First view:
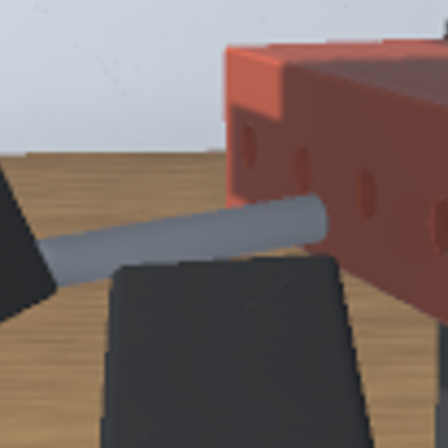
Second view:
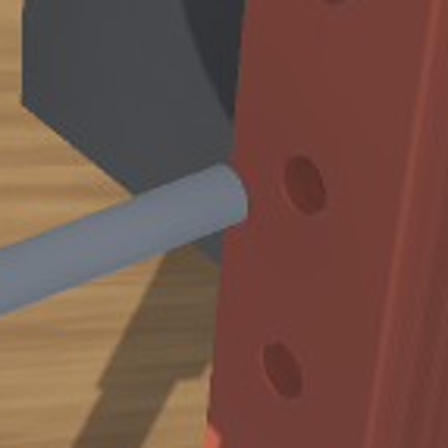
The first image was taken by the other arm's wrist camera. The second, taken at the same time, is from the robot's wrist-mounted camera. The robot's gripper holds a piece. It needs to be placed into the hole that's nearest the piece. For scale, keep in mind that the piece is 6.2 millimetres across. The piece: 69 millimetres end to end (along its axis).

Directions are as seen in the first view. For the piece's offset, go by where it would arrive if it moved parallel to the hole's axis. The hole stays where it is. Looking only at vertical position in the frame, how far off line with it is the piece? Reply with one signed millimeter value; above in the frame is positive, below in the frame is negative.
-2.5 mm

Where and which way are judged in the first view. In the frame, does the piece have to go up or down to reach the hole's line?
It has to go up in the frame.

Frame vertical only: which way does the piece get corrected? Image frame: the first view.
Toward the top

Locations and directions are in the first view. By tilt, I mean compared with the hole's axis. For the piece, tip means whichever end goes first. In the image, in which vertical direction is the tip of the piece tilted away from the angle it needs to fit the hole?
Up

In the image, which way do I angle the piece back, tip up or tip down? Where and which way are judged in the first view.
Tip down

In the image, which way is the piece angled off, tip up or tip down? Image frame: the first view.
Tip up

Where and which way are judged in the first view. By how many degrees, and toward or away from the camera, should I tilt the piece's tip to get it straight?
6 degrees, toward the camera.

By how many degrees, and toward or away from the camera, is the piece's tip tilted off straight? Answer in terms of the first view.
6 degrees, away from the camera.

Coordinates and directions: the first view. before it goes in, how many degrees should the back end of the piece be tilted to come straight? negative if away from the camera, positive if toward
-6°
